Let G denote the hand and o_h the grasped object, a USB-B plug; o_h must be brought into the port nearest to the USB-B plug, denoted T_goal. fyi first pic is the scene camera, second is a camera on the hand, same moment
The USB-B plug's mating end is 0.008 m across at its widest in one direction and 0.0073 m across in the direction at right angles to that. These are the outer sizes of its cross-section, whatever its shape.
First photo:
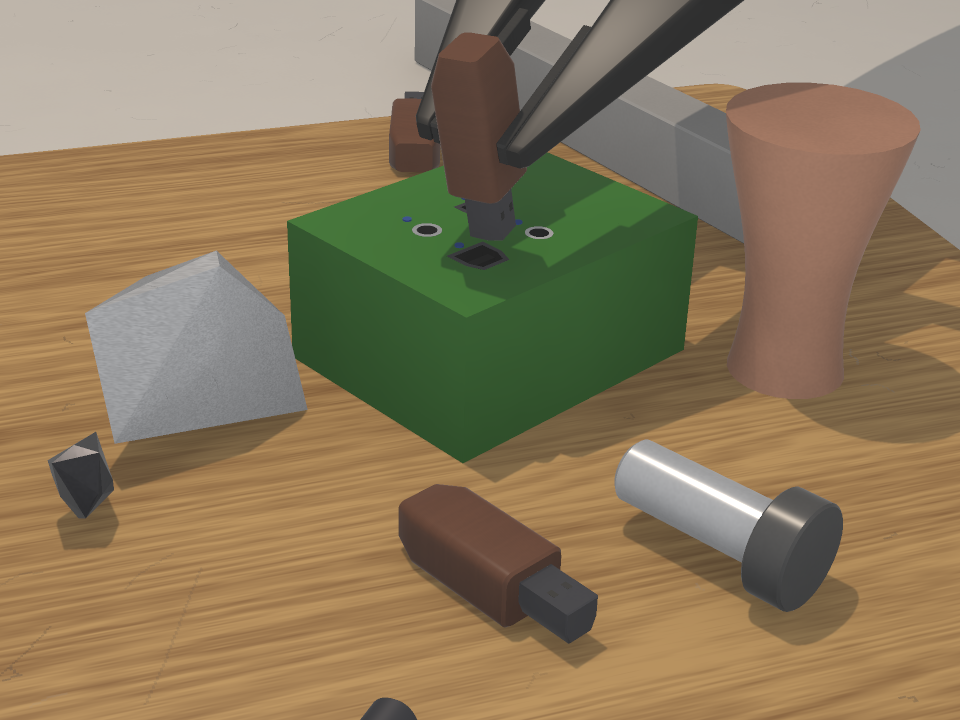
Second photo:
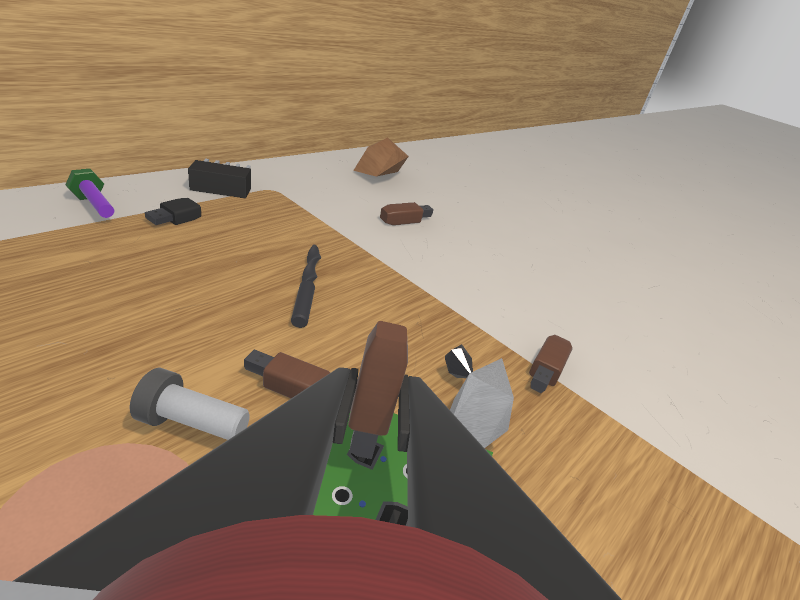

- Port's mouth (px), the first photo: (480, 256)
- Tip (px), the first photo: (494, 230)
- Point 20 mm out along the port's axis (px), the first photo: (483, 169)
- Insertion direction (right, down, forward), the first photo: [-0.02, 0.86, 0.51]
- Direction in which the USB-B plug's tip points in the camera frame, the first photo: [0.12, 0.77, 0.63]
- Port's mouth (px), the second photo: (364, 451)
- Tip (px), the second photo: (361, 448)
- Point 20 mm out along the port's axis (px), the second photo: (373, 410)
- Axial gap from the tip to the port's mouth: 5.3 mm
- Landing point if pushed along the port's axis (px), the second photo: (359, 459)
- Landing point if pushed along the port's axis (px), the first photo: (493, 252)
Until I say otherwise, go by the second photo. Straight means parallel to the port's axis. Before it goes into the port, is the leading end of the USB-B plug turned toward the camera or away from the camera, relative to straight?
toward
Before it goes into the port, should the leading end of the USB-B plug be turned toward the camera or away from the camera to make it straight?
away
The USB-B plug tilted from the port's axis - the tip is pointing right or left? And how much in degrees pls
Left, 2°
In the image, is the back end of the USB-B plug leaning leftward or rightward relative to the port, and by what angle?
Rightward, 2°
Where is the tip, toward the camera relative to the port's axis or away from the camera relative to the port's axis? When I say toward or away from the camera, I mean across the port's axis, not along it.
Toward
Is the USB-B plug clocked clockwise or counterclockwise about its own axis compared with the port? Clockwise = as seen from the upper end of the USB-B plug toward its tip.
Counterclockwise
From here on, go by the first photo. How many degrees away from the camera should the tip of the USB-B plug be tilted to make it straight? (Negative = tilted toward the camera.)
-9°
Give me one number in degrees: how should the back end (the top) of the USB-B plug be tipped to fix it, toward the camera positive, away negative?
-9°
